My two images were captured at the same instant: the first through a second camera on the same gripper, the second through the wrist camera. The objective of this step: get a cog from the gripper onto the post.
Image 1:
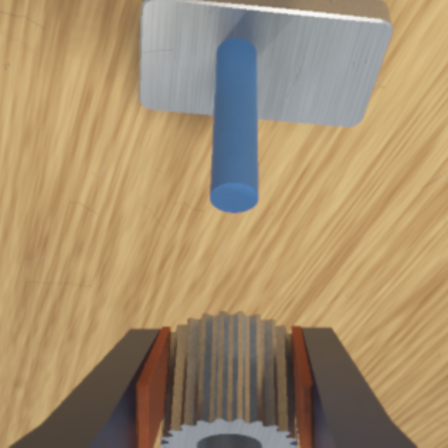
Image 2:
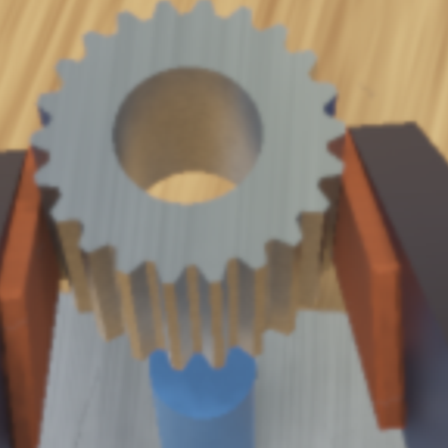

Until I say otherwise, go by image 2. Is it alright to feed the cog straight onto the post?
Yes. It's lined up and straight, so slide it straight on.

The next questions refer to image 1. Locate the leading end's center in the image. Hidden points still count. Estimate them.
(231, 342)

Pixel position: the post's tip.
(234, 198)

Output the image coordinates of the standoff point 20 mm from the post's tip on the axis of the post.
(233, 263)

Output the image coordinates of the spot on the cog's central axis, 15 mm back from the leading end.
(229, 409)

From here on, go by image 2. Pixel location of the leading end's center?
(194, 233)

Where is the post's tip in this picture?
(202, 364)

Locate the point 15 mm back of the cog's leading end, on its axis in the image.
(190, 169)

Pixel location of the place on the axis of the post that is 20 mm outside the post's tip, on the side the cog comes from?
(198, 306)

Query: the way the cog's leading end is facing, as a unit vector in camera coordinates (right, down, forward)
[0.03, 0.55, 0.84]

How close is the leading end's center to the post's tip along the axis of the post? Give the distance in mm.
40 mm

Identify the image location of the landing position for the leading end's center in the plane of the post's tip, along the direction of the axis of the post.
(203, 364)

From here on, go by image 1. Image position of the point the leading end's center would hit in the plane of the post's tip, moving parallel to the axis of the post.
(233, 198)

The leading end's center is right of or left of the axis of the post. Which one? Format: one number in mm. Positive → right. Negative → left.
0
